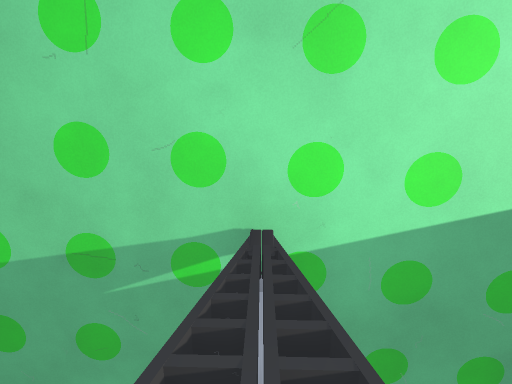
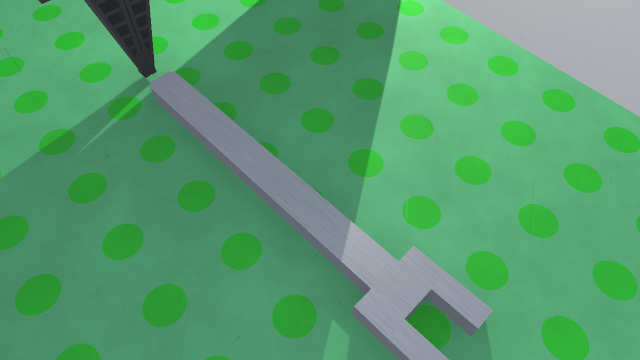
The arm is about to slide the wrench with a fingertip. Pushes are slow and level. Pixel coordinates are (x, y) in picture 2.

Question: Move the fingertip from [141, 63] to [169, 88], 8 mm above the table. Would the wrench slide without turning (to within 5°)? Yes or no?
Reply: Yes
